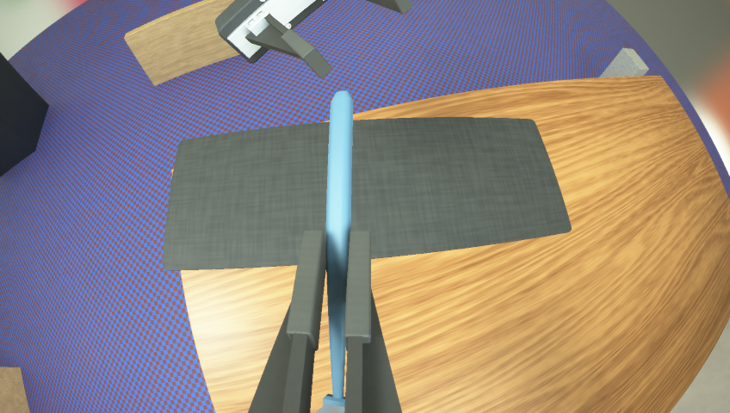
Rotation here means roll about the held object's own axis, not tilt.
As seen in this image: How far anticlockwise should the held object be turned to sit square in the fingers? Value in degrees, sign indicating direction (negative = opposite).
-17.5

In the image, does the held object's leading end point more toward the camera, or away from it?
away

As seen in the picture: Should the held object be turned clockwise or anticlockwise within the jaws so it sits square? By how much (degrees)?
17.5° clockwise

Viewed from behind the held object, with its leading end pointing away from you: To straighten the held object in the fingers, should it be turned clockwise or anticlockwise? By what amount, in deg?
17.5° clockwise

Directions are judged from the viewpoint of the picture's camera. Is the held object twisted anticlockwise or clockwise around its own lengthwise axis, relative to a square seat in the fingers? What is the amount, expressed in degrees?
17.5° anticlockwise
